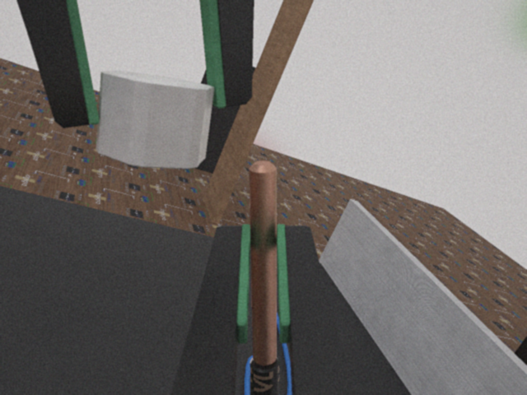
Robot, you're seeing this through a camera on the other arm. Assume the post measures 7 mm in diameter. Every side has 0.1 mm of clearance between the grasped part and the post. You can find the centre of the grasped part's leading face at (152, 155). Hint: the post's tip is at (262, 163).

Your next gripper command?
Swing the grasped part's tail end 10 degrees left and 3 degrees to the near side, pivoting on its leading end. Move the grasped part 26.1 mm right and 5.4 mm to the far side. Then push it straight on.

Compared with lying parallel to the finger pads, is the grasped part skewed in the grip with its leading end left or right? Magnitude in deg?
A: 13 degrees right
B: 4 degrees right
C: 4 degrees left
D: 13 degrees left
D

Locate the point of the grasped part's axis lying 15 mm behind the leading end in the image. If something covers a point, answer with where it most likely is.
(159, 89)

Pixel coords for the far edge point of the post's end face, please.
(261, 160)

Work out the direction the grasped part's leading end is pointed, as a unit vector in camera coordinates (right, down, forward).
[-0.16, 0.95, 0.28]

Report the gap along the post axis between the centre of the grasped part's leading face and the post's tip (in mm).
4.6 mm

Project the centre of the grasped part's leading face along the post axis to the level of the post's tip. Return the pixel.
(154, 174)

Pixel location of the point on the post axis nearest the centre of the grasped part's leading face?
(262, 145)
